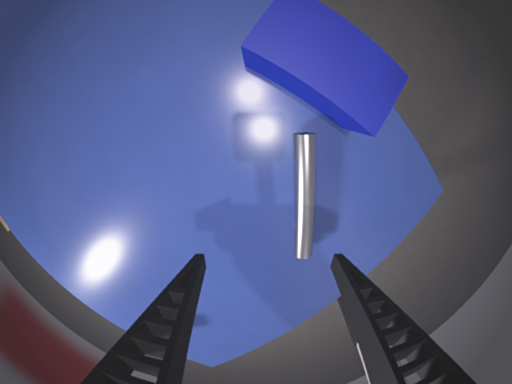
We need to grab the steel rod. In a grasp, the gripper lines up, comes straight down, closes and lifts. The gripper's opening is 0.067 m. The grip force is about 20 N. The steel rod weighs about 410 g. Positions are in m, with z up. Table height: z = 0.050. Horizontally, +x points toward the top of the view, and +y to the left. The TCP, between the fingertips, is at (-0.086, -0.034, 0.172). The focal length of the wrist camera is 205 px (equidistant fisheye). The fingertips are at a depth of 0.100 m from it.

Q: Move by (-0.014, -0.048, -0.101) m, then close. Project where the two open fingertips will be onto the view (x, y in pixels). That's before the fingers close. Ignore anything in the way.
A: (277, 202) and (340, 202)

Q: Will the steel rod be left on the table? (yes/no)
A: yes
